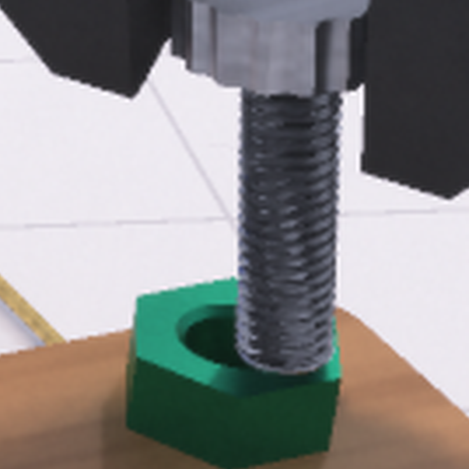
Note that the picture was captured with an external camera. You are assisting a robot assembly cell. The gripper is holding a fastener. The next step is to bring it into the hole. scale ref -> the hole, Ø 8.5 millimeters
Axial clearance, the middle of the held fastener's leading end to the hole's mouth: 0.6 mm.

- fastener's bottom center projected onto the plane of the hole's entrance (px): (283, 356)
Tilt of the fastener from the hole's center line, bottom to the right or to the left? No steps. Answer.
right
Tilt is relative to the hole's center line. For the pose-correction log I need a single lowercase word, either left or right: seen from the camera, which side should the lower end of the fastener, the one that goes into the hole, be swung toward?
left
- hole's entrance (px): (236, 335)
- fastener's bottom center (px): (284, 351)
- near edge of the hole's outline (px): (232, 362)
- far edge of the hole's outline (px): (241, 309)
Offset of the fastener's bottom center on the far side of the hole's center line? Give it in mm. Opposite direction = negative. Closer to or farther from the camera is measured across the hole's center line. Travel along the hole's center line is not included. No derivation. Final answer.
-2.0
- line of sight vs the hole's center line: 58°
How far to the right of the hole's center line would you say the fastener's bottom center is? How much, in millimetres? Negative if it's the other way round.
4.0
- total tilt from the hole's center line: 6°
